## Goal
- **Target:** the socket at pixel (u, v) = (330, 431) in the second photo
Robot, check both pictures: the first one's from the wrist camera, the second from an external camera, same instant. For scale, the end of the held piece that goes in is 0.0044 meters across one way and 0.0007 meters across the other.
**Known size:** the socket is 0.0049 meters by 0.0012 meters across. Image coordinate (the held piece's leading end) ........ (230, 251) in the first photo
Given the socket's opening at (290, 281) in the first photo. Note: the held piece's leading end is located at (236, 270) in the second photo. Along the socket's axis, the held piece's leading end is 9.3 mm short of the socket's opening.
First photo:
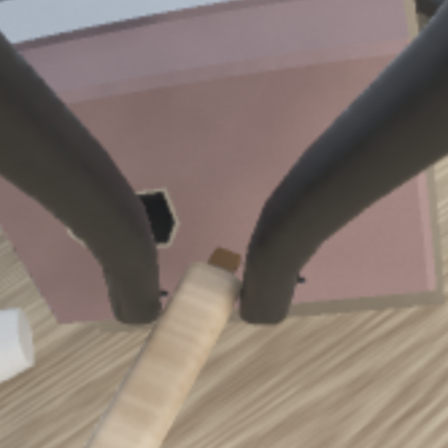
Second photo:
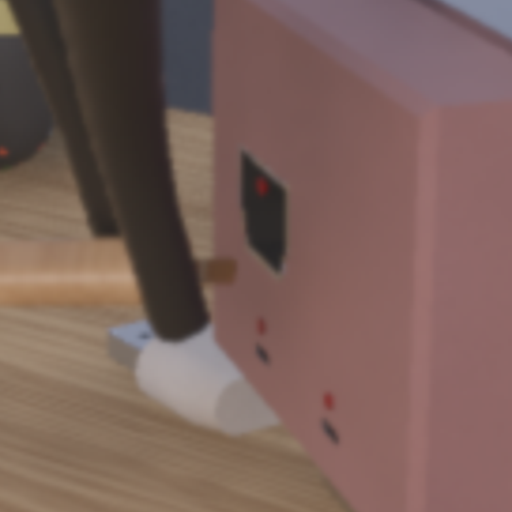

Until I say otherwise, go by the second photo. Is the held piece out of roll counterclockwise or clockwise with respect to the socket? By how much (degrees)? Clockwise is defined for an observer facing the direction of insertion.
16 degrees clockwise

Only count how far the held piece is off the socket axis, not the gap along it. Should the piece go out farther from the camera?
Yes

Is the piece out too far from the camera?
No

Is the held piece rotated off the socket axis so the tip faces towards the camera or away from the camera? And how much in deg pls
20 degrees towards

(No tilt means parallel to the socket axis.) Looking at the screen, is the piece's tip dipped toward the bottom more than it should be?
Yes

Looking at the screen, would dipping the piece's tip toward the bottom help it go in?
No

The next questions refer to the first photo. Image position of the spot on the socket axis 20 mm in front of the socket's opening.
(285, 379)

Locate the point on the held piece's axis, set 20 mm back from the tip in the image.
(169, 361)

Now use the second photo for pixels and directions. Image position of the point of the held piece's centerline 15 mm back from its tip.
(100, 272)

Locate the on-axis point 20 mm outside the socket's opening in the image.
(155, 450)

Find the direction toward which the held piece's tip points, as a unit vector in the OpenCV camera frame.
[0.97, -0.01, -0.23]

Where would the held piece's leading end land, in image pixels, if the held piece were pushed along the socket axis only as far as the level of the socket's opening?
(317, 262)

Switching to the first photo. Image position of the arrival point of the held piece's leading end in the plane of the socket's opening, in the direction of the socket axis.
(234, 207)

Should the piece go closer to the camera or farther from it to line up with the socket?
Farther
